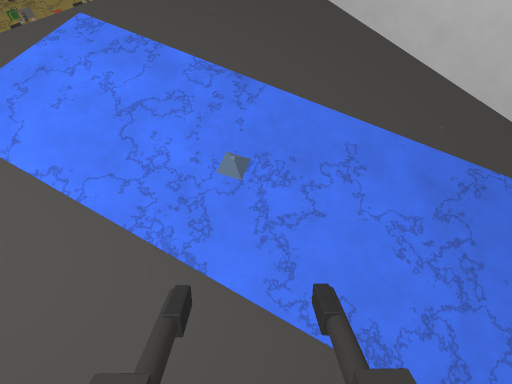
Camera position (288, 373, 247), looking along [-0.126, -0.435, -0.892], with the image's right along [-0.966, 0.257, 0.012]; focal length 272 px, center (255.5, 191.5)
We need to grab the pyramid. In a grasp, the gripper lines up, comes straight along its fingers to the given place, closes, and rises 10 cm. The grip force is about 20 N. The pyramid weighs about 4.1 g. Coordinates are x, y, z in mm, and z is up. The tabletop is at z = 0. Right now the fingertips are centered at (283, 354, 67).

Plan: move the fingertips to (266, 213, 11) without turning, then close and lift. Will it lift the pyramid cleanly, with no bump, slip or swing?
No.

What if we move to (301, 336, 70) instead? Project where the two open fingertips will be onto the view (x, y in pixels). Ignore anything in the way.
(159, 272) and (277, 270)

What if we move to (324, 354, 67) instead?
(123, 313) and (248, 311)

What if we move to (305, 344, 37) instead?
(168, 293) and (271, 292)
